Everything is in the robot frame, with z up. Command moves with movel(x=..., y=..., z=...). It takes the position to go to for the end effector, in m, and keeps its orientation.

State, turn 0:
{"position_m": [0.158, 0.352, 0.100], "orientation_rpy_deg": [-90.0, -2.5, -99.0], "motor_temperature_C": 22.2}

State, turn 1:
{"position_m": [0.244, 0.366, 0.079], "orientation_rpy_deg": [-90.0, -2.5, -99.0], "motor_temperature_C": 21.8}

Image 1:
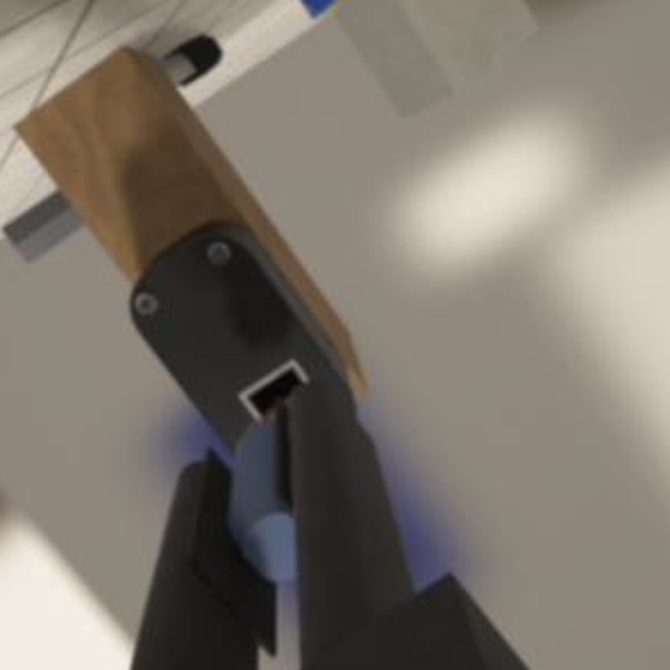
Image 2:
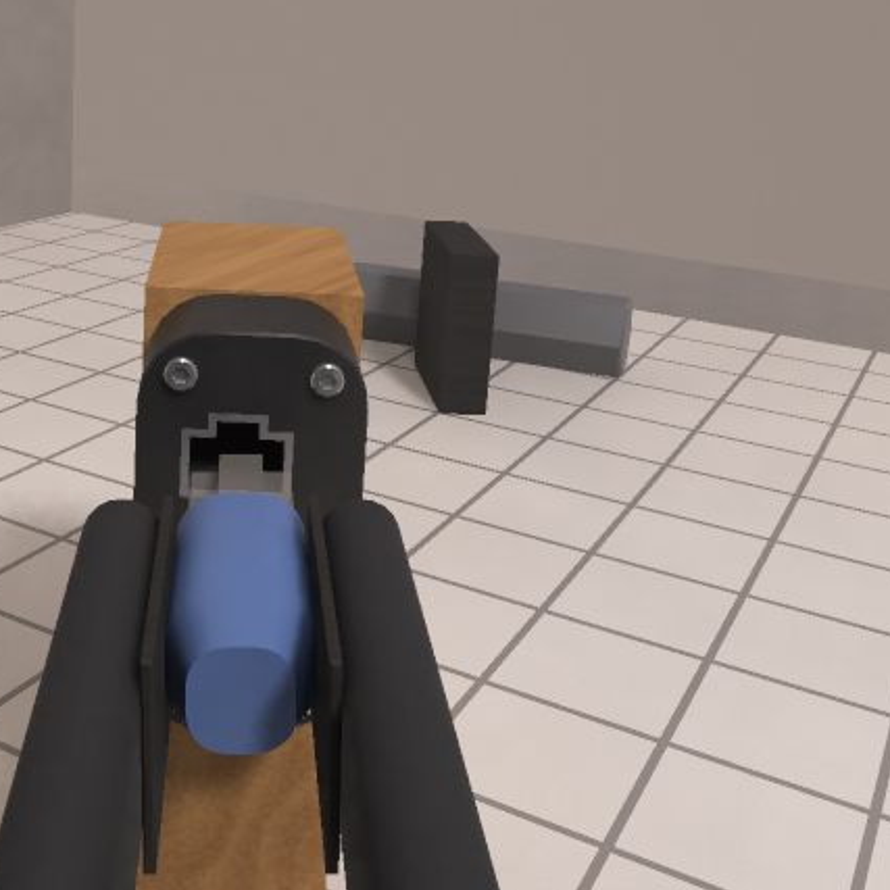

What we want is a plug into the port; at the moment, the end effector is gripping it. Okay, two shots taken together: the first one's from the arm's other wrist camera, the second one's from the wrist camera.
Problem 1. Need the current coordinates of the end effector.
[0.244, 0.366, 0.079]

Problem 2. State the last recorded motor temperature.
21.8 C
